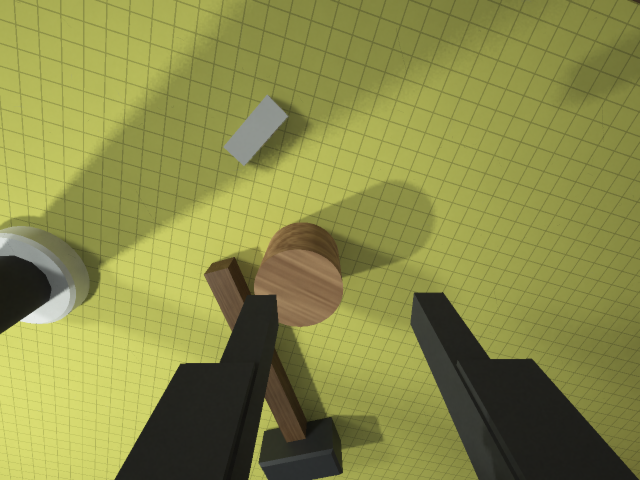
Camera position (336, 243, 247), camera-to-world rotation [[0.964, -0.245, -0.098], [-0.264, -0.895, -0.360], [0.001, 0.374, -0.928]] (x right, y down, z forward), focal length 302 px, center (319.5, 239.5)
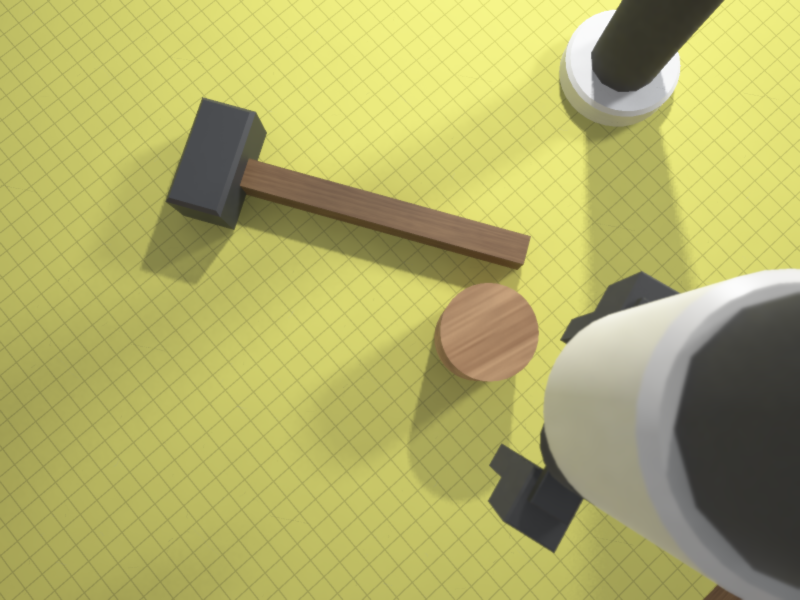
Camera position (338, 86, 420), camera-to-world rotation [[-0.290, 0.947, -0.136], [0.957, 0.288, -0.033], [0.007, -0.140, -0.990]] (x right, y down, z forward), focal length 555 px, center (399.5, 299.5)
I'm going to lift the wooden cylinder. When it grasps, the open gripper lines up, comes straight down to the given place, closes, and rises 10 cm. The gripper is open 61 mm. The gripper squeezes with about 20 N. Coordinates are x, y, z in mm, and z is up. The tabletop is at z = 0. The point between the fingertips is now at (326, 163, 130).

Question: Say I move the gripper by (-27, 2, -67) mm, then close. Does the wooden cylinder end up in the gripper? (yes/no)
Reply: no

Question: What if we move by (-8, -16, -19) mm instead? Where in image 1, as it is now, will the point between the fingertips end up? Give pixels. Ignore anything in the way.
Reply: (333, 315)

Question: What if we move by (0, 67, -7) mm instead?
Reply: (303, 160)

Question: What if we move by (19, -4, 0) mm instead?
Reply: (386, 306)

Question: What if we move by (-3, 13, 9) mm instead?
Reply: (331, 296)
